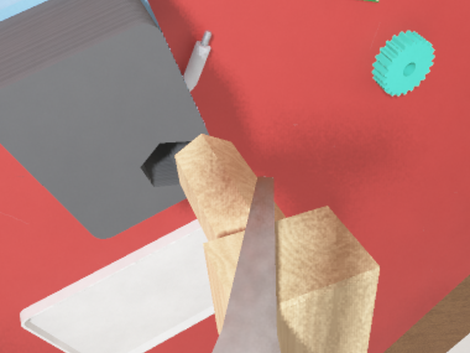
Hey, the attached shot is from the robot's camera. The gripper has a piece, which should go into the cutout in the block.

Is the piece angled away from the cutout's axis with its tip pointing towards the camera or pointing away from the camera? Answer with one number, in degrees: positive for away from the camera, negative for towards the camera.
11.1
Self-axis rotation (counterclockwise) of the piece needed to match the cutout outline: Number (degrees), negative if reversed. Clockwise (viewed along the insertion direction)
16.2
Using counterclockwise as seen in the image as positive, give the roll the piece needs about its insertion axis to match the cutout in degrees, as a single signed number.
16.2
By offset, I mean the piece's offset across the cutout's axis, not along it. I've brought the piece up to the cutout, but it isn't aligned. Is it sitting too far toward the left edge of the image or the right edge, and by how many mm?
The right edge, 12.4 mm
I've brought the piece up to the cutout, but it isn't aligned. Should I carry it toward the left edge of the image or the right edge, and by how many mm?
The left edge, 12.4 mm
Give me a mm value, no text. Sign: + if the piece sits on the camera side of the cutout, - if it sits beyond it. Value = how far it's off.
23.6
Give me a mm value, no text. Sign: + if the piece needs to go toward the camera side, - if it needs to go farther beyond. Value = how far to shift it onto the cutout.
-23.6
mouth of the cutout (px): [172, 164]
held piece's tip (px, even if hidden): [205, 162]
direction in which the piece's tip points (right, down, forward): [-0.42, -0.56, 0.71]
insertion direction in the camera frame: [-0.46, -0.68, 0.57]
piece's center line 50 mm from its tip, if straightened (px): [260, 258]
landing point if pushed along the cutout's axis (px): [178, 115]
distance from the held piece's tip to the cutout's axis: 26.7 mm
